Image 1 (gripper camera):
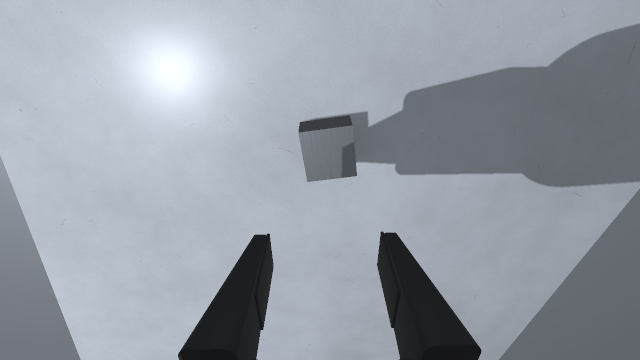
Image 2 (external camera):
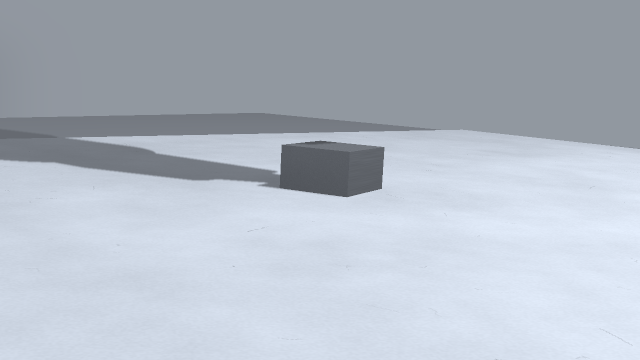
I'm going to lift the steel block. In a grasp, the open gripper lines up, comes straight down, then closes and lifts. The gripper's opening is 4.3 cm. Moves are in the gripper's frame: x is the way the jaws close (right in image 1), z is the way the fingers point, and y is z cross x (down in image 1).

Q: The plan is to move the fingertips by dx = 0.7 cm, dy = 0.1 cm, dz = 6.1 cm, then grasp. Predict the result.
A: The fingers miss it, and close on air.
